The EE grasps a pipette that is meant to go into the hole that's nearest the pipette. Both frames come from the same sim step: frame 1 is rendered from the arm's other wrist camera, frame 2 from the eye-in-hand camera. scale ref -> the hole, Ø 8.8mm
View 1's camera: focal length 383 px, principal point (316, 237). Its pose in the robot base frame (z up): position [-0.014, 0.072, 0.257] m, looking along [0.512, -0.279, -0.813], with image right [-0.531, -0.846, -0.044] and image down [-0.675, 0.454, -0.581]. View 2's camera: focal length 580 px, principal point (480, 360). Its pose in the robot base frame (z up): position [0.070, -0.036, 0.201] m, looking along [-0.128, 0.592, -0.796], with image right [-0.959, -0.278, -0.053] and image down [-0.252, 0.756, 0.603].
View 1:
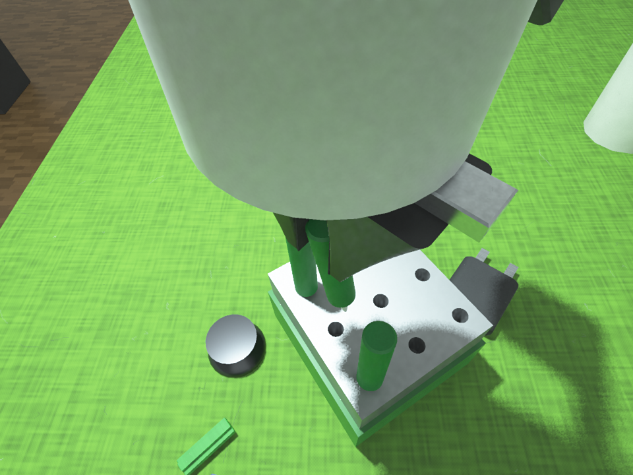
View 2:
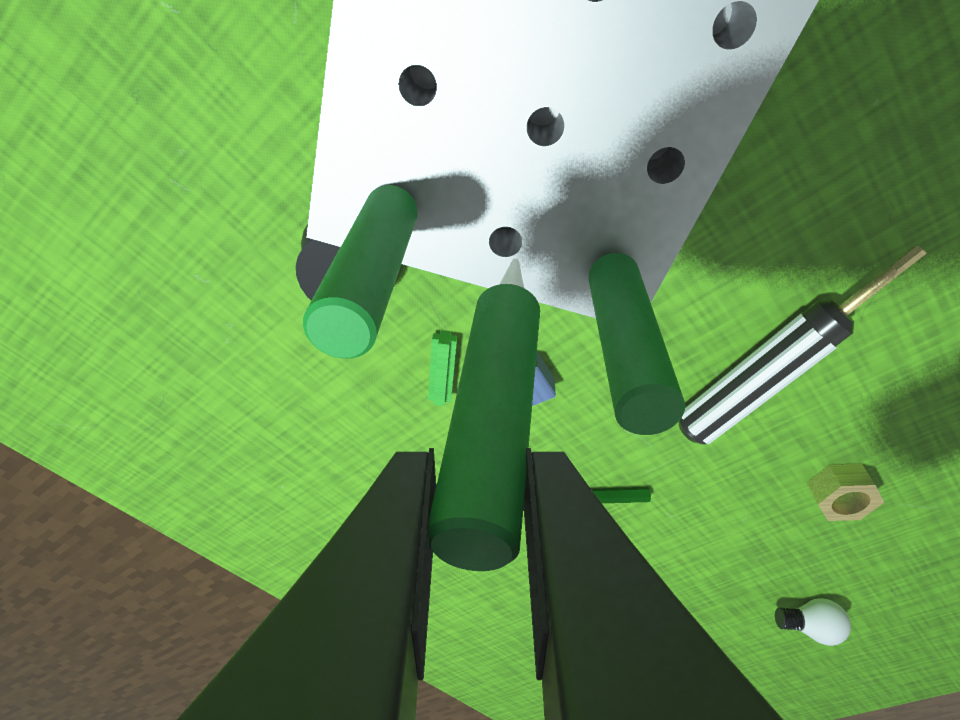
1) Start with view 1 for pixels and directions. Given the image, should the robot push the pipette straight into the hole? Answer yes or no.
No. Swing the pipette's rear end 6.8 deg right, pivoting on its tip. Shift the pipette 5 mm left and 2 mm closer to the camera. Then slide it straight in.
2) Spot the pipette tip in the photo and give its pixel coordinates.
(345, 310)
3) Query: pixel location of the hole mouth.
(335, 329)
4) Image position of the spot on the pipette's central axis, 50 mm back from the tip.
(332, 258)
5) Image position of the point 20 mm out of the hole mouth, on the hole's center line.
(335, 313)
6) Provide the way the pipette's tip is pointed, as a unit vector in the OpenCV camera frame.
[0.16, 0.56, 0.81]
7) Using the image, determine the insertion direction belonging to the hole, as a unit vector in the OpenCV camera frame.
[0.04, 0.58, 0.81]
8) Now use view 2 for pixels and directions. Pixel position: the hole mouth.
(505, 242)
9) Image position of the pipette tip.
(515, 261)
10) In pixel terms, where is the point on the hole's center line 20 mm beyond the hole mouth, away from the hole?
(503, 279)
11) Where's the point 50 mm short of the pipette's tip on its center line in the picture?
(490, 425)
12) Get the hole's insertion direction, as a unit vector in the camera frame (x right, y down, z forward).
[0.05, -0.60, 0.80]
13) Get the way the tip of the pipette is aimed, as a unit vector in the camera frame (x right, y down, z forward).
[0.13, -0.67, 0.73]
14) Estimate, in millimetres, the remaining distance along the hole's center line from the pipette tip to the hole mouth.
19 mm
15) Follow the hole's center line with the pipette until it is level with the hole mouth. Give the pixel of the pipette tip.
(515, 226)
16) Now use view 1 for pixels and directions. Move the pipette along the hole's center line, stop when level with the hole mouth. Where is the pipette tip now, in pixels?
(344, 325)
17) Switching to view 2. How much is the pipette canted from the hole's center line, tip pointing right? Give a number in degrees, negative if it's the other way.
4.4
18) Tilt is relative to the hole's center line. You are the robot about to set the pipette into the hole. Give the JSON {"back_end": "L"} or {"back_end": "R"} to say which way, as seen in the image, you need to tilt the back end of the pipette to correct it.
{"back_end": "R"}
